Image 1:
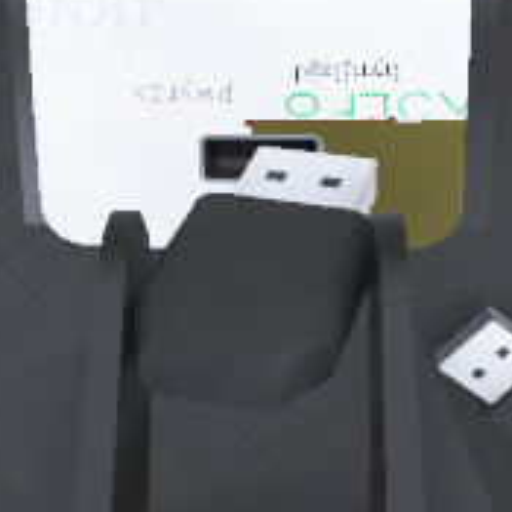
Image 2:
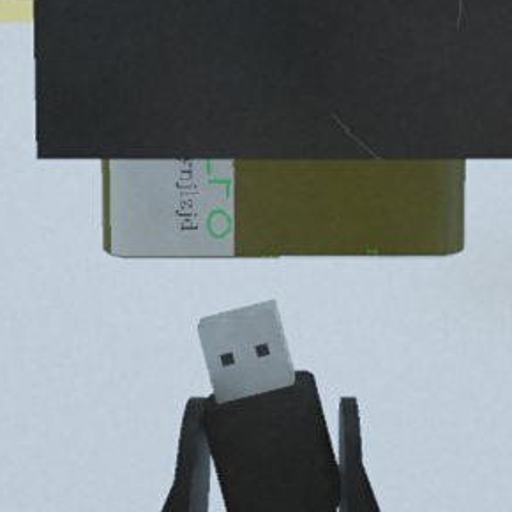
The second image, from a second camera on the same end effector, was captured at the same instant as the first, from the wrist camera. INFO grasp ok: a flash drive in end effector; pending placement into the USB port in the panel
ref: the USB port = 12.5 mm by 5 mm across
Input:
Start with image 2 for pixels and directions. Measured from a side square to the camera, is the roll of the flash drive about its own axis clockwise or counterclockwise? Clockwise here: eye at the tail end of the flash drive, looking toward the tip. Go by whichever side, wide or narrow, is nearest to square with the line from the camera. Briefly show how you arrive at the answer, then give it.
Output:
Across its tip, its midline runs from [197, 322] to [275, 302]
Square to the camera, that would run from [197, 324] to [275, 300]
So it's rolled about 10° counterclockwise
=> Counterclockwise
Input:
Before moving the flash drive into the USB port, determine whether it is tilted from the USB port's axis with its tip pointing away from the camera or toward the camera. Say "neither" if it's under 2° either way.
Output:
Away
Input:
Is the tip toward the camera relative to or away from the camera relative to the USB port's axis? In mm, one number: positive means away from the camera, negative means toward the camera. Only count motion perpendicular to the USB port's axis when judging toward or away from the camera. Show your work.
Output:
Image 2: tip at [236, 312], USB port at [276, 235]
Image 1: tip at [317, 170], USB port at [260, 159]
Let g be the gap along the axis, d the offset away from image 2's camera, and s the offset to the right in image 2
s ≈ -5.8 mm
In image 2 it looks 11.3 mm out along the axis: 0.97 g - 0.25 d - 0.01 s = 11.3
In image 1 it looks 0.8 mm out along the axis: 0.46 g - 0.89 d + 0.01 s = 0.8
Solving: g = 13.1 mm, d = 5.8 mm
=> 5.8
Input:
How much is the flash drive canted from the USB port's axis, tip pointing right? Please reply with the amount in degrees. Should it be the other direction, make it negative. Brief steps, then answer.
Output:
Tip at [236, 312]
30 mm back along its center line: [287, 504]
If it were straight, that would be at [237, 506]
The difference has a component of 49.4 px right
At about 6.63 px/mm, that's 49.4 / 6.63 = 7.5 mm
Its tail end leans asin(7.5 / 30) = 14° that way, so its tip points left
=> -14
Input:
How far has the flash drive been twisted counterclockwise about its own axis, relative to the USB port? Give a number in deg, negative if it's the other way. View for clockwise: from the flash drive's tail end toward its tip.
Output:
0
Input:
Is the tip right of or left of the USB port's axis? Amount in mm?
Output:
Left, 5.8 mm
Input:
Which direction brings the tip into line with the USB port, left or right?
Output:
Right
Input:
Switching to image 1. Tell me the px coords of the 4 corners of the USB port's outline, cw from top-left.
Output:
[203, 138], [317, 139], [317, 179], [204, 178]
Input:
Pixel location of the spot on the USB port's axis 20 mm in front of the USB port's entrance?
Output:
[254, 251]
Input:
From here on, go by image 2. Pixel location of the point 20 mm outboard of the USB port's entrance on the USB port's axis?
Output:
[276, 373]
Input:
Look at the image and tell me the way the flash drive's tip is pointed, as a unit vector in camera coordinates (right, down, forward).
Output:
[-0.25, -0.97, -0.02]
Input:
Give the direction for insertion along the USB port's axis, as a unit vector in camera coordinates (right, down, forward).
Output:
[0.00, -1.00, -0.06]
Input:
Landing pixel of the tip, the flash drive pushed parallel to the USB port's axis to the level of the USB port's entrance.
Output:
[236, 225]
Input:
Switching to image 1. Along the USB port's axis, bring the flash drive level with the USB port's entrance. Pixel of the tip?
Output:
[316, 115]
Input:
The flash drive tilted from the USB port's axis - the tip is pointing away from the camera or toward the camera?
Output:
Toward
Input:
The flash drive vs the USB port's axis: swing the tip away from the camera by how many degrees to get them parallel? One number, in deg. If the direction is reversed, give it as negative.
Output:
3
